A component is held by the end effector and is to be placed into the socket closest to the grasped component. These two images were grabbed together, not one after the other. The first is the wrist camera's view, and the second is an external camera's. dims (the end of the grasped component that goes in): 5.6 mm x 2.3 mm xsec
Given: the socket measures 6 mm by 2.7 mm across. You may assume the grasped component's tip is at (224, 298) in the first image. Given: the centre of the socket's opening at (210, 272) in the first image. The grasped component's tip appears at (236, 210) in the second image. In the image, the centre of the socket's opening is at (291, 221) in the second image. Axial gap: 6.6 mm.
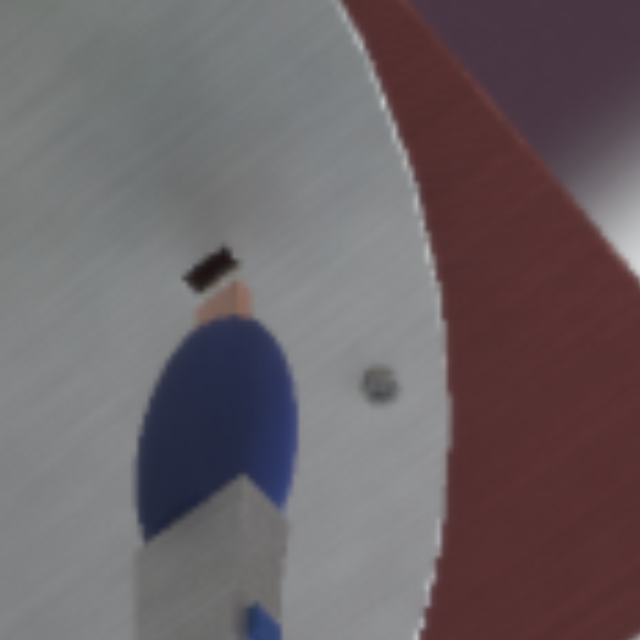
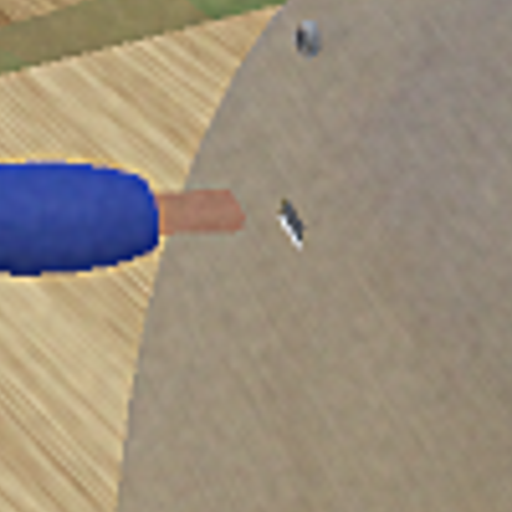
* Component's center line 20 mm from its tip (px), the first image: (219, 406)
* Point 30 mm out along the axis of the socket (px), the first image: (198, 431)
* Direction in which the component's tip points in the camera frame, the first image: [-0.01, -0.27, 0.96]
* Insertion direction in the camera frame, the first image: [-0.01, -0.27, 0.96]
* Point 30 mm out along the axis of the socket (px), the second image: (55, 231)
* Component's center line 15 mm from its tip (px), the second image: (118, 215)
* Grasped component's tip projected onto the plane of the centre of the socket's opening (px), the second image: (287, 208)
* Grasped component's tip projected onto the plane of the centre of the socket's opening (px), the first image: (226, 268)

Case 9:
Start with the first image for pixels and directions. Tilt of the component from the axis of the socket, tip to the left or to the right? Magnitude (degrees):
0 degrees

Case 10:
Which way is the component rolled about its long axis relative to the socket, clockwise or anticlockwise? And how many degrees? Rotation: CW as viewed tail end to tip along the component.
Can't tell exactly from this view: somewhere between 16 degrees clockwise and 12 degrees anticlockwise. I'd look again from closer, or from another side.

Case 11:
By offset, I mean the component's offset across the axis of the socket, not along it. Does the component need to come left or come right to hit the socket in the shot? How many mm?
Left, 1.7 mm

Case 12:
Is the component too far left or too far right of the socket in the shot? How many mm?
Right, 1.7 mm
